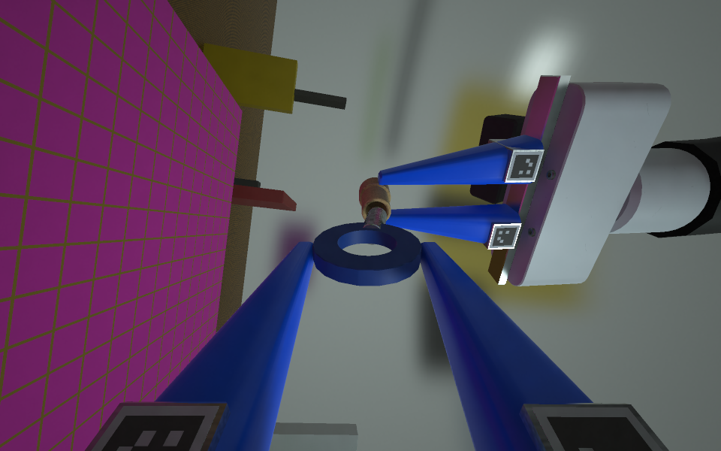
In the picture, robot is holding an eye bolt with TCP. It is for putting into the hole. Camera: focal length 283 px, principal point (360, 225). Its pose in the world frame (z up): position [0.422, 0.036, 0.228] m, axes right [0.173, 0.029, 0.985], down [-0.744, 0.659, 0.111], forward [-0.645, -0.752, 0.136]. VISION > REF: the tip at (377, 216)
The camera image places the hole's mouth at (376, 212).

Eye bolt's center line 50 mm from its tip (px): (361, 266)
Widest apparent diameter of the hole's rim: 22 px
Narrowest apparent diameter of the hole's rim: 19 px
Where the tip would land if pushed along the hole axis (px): (376, 211)
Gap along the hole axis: 5.3 mm

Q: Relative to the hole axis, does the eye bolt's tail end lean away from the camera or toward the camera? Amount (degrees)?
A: Toward, 7.7°

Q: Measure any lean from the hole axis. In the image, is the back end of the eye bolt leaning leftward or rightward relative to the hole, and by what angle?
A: Leftward, 8.1°

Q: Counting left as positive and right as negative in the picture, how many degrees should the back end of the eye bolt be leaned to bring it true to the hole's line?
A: -8.1°

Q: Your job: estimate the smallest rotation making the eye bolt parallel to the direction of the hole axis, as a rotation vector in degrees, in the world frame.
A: [10, -2, 5]

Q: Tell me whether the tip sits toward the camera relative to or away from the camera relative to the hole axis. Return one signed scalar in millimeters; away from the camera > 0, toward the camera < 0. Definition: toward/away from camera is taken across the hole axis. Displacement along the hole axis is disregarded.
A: -0.3

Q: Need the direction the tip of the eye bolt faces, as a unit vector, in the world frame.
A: [-0.29, -0.93, 0.24]

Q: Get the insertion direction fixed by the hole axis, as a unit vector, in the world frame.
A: [-0.21, -0.98, 0.07]
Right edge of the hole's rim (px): (387, 210)
